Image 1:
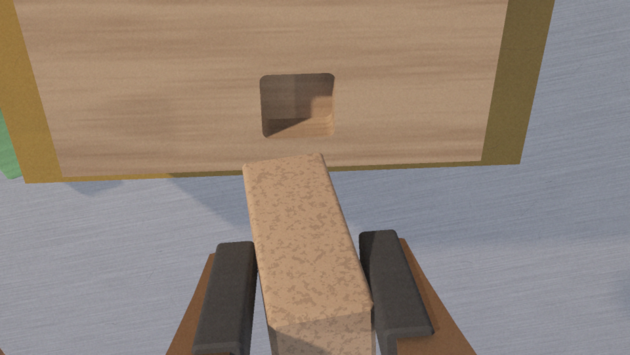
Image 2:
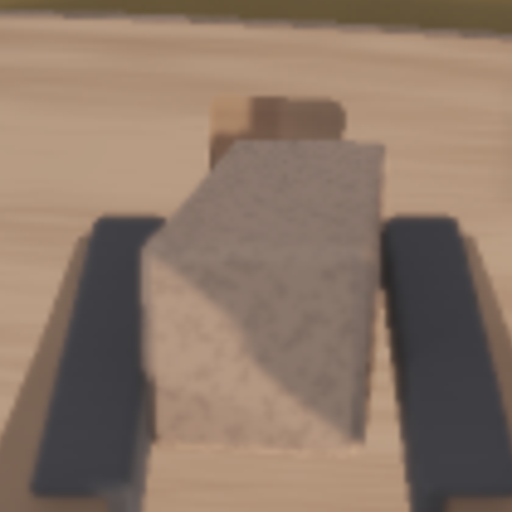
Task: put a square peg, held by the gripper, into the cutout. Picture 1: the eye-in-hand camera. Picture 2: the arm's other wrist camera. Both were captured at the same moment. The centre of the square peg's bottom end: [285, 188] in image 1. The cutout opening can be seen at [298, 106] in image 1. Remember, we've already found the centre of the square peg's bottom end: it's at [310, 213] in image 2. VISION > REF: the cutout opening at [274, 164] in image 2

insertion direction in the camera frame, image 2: [0.00, -0.18, 0.98]
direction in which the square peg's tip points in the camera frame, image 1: [-0.18, -0.56, 0.81]
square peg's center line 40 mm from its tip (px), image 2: [262, 330]
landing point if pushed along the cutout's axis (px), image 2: [304, 167]
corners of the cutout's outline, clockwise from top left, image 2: [209, 94], [346, 100], [338, 233], [204, 226]
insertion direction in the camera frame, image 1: [-0.06, -0.60, 0.79]
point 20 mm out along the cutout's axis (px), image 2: [274, 189]
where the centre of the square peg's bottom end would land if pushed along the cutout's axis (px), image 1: [282, 106]

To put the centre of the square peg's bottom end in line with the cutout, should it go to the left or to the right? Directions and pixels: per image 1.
right
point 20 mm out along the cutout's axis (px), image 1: [301, 152]

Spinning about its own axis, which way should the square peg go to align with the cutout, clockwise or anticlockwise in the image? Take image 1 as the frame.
It should go clockwise.

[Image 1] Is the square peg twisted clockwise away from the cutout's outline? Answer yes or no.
No

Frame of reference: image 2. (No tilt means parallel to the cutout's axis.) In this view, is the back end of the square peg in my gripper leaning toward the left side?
Yes

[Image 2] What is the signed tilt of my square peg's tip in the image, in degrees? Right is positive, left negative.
7°
